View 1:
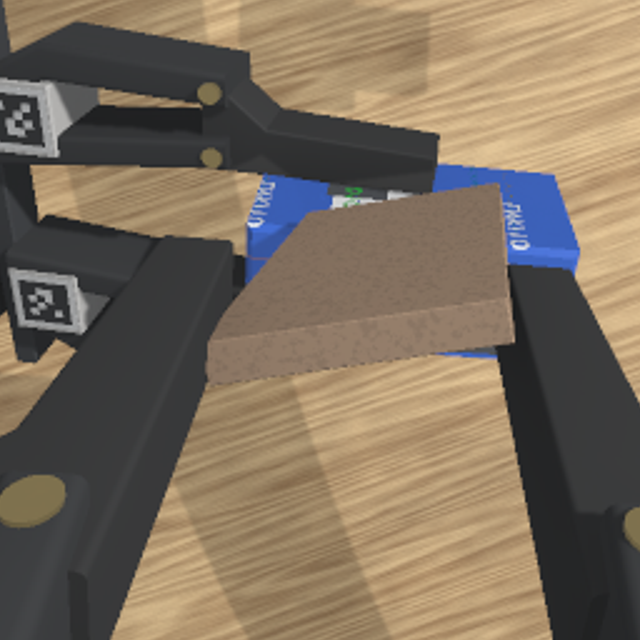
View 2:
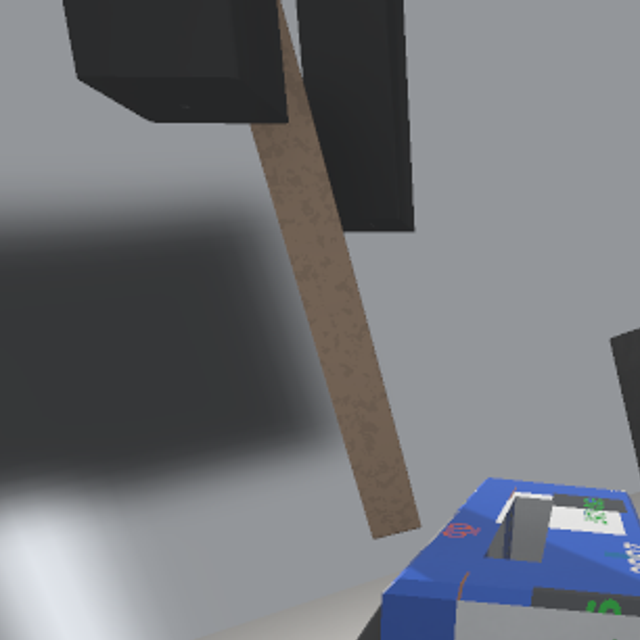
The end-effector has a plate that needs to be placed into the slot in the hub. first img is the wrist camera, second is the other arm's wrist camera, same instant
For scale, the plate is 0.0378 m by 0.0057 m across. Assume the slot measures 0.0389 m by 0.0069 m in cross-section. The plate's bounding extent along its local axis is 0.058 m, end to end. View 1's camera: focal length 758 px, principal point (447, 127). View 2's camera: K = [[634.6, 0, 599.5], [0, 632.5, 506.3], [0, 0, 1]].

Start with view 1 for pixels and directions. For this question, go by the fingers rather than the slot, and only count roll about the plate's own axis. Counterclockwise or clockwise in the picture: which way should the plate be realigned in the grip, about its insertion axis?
clockwise

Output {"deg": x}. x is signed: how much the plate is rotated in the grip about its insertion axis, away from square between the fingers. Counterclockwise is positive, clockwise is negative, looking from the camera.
{"deg": 16}

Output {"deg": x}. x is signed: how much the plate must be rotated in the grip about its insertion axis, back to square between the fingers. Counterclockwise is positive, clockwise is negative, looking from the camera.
{"deg": -16}

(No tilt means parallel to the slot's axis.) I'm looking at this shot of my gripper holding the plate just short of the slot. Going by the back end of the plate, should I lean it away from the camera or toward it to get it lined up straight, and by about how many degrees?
Away from the camera, 16°

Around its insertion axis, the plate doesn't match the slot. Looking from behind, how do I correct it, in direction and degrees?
Clockwise by 17°

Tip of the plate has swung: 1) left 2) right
2

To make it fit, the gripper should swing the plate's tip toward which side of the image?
Left

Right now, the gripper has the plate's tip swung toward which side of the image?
Right

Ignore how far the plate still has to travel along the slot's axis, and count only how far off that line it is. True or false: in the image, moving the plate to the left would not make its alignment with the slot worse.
True

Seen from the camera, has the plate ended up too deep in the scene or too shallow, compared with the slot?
Too shallow

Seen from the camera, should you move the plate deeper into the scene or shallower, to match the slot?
Deeper
